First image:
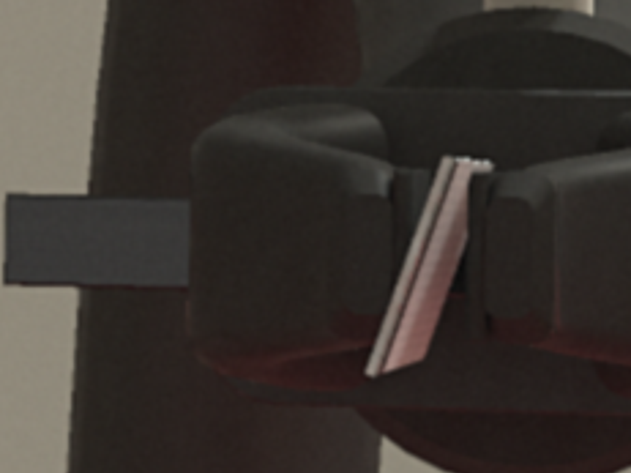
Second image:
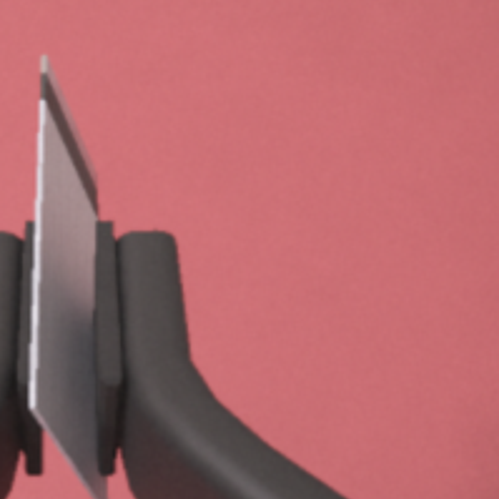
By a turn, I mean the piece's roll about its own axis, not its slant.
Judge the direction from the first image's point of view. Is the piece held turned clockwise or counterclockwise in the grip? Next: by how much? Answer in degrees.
18.7° clockwise
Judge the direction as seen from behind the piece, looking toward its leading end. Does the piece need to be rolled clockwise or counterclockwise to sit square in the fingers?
clockwise
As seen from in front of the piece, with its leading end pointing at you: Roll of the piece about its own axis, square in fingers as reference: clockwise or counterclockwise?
clockwise
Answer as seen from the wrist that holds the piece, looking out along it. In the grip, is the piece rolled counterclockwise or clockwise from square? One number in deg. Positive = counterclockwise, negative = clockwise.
18.7
